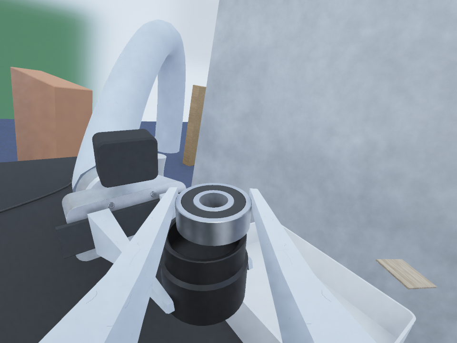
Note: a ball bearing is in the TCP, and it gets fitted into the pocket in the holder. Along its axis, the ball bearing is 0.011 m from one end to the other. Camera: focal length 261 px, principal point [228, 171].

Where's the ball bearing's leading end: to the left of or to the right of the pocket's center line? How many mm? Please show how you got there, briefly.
Leading end at [213, 221], pocket at [204, 231]
Gap along the axis ≈ 5.6 mm
Pushed straight in, it lands at [213, 231]
Its miss has a component of 8.3 px right
Scale that way ≈ 2.29 px/mm
Offset = 8.3 / 2.29 = 3.6 mm
=> 3.6 mm right
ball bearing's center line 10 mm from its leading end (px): [213, 201]
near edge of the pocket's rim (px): [204, 257]
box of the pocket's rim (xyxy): [167, 211, 241, 257]
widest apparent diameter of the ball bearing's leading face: 74 px
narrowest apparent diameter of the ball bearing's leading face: 43 px
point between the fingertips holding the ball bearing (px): [213, 192]
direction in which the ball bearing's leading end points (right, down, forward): [-0.03, 0.91, 0.41]
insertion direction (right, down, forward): [-0.04, 0.91, 0.41]
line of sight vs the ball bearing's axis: 55°
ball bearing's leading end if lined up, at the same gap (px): [204, 221]
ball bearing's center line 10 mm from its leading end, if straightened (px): [213, 201]
